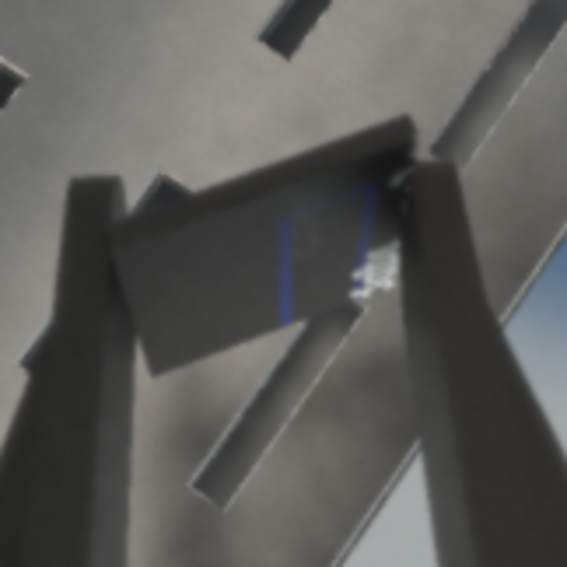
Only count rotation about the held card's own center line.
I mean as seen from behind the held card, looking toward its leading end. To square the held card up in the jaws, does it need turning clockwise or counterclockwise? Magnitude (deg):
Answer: Clockwise, 19°
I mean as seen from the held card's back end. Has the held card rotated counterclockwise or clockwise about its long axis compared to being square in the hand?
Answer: Counterclockwise
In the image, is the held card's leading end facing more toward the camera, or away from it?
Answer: Away
